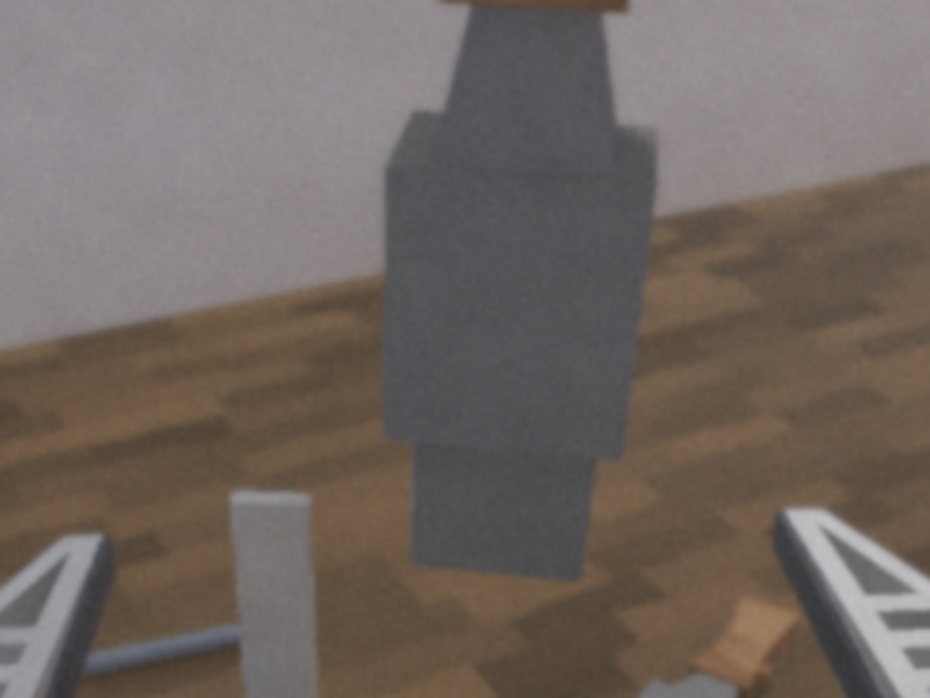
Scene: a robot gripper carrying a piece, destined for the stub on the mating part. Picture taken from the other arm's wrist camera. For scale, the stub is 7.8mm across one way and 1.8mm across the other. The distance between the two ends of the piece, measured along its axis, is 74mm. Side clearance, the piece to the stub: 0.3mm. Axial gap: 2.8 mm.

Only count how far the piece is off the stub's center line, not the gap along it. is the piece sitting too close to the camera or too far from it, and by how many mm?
too close to the camera, 12.4 mm
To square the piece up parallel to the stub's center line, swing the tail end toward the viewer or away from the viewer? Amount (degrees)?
0°
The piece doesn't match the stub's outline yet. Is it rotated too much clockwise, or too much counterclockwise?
It's rotated too much clockwise.
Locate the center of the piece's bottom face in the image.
(500, 546)
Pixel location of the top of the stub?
(270, 494)
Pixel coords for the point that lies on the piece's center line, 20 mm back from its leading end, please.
(513, 342)
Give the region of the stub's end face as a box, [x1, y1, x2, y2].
[234, 491, 305, 498]
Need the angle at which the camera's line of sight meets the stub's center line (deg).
57
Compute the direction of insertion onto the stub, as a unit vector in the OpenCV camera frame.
[-0.02, 0.81, 0.58]
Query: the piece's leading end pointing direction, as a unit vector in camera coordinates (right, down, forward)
[-0.02, 0.81, 0.58]
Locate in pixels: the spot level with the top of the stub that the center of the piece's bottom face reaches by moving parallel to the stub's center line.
(498, 571)
